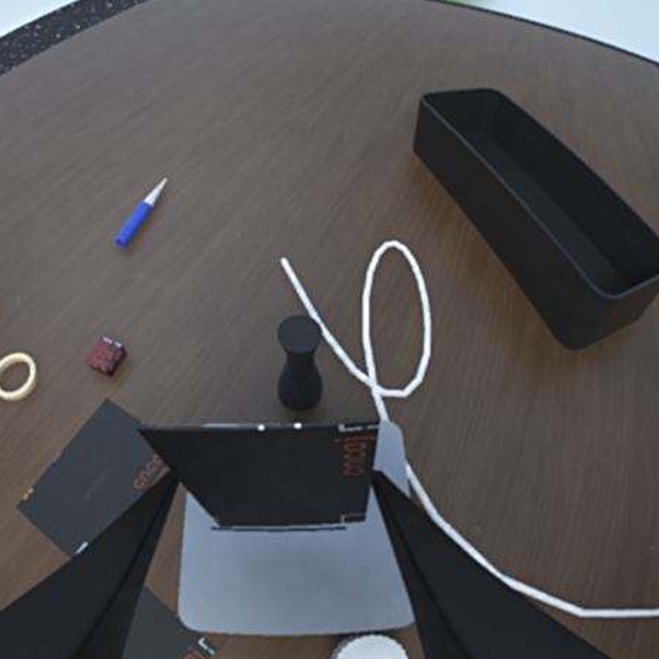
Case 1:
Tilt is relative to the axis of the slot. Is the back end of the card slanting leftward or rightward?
It slants leftward.

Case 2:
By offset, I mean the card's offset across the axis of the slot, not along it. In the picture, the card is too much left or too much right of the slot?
Too much right

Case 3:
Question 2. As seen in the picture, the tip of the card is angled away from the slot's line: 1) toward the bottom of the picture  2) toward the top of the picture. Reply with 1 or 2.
1

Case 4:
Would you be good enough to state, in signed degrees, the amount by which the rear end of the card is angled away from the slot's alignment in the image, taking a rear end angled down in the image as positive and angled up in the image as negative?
-5°
